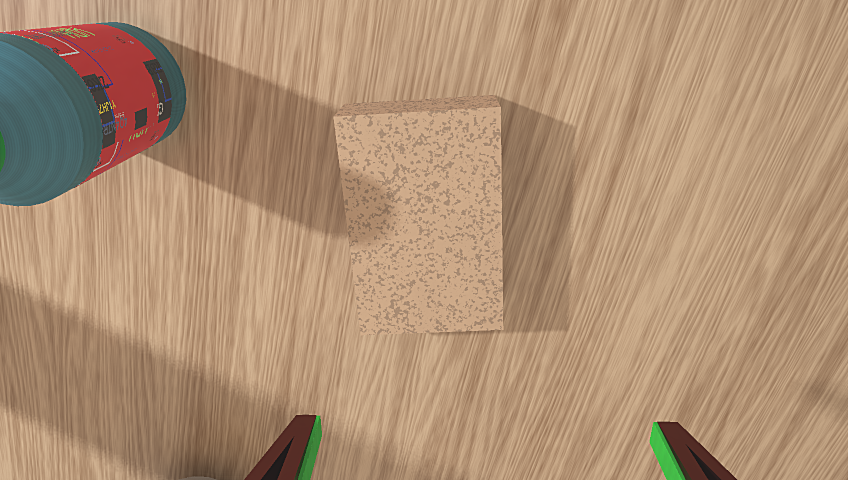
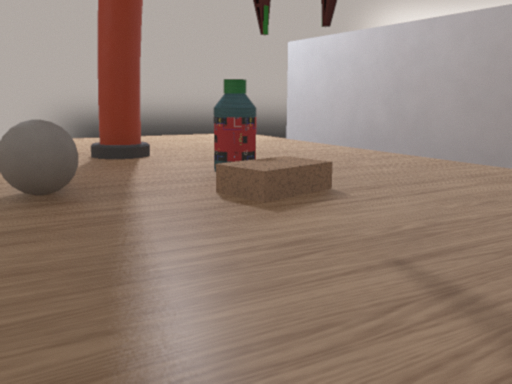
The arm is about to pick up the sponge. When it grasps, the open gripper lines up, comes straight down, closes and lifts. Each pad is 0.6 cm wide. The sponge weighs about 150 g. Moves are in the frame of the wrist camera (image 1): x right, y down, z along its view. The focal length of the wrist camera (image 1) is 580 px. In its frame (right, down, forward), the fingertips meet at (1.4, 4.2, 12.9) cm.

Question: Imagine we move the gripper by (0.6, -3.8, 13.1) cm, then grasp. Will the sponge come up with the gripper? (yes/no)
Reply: no
